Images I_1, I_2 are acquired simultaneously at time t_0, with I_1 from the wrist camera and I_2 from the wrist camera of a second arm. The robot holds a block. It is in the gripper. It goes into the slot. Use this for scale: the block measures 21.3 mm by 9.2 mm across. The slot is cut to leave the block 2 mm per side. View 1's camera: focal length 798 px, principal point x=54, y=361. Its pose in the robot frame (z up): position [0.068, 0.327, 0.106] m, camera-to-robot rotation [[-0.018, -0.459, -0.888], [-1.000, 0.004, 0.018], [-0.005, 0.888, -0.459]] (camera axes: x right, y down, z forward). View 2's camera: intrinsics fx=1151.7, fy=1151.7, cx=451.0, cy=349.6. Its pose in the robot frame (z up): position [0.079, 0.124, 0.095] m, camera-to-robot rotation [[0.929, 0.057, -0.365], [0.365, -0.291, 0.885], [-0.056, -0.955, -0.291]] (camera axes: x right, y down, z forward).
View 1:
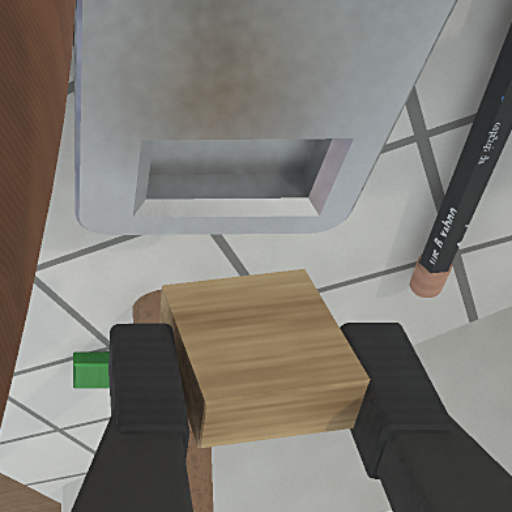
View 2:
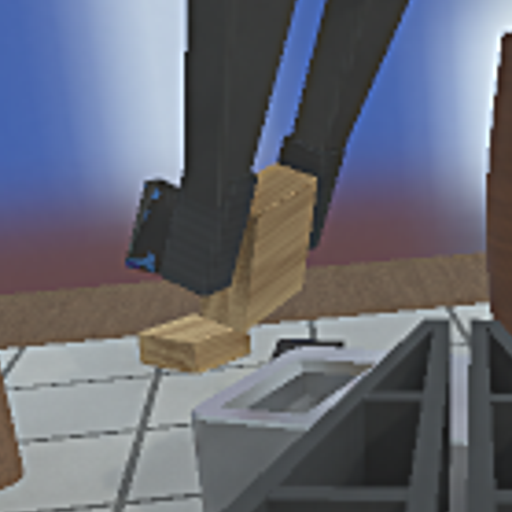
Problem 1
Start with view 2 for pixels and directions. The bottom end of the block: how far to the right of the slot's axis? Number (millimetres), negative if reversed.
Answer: -7.4
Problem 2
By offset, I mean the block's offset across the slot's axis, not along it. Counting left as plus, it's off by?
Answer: 7.4 mm
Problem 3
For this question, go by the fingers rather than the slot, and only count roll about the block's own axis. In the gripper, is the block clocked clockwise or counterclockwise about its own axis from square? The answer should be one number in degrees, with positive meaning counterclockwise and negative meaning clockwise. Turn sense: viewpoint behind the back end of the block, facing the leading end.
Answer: 1
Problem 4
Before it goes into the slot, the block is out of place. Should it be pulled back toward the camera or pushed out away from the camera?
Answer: Pulled back
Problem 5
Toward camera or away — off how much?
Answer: 5.4 mm away from the camera.
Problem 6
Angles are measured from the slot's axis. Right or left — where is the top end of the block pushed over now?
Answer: It is pushed over to the right.
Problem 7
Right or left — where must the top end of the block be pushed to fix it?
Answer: It must be pushed to the left.
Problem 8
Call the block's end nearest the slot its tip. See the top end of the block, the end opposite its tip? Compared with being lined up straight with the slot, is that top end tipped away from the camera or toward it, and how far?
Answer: Toward the camera, 17 degrees.
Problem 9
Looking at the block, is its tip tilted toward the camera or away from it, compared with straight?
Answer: away
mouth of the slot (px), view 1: x=235, y=180
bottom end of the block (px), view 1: x=229, y=300
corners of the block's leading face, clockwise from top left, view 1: x=161, y=284, x=304, y=267, x=293, y=315, x=158, y=331
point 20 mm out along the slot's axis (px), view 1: x=250, y=295
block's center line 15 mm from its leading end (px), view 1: x=261, y=370
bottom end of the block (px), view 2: x=252, y=302
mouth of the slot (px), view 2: x=301, y=384
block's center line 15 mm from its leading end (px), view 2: x=261, y=230
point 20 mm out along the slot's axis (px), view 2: x=291, y=279
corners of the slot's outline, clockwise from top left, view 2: x=234, y=404, x=302, y=361, x=363, y=365, x=300, y=409
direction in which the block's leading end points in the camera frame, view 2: [-0.19, 0.84, 0.52]
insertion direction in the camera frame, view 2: [0.06, 0.96, 0.29]
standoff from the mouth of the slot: 15.2 mm
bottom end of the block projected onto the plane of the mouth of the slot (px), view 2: x=261, y=379
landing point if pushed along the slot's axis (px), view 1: x=220, y=218
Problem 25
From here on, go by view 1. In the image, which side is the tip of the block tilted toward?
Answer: Left
